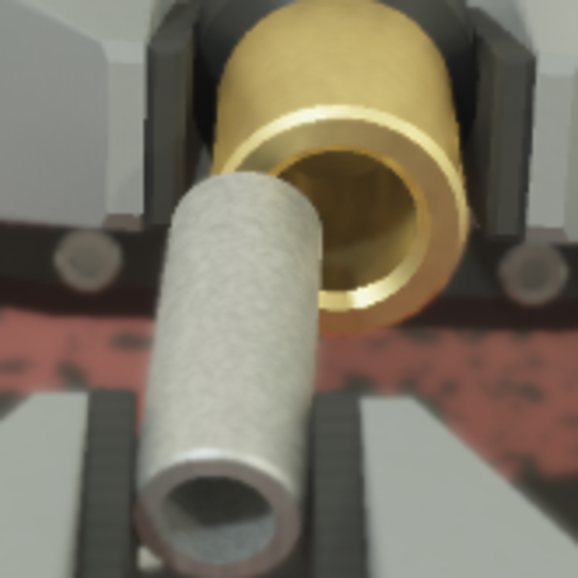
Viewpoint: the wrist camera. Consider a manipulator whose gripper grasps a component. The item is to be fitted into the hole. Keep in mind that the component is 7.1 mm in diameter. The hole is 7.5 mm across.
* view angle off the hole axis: 28°
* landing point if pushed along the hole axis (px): [246, 227]
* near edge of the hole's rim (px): [339, 156]
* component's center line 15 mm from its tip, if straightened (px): [237, 409]
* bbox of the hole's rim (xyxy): [258, 156, 417, 298]
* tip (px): [246, 235]
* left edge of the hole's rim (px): [257, 228]

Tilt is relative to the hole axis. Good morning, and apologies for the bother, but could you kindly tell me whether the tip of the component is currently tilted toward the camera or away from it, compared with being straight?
Toward

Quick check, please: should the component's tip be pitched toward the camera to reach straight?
No
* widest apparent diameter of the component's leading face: 152 px
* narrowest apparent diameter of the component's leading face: 124 px

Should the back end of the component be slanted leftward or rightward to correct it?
It should be slanted rightward.

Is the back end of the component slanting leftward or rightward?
It slants leftward.

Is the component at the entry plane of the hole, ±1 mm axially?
yes
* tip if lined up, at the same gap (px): [338, 237]
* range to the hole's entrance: 10.2 cm
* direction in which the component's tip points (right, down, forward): [0.07, -0.66, 0.75]
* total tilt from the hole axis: 7°
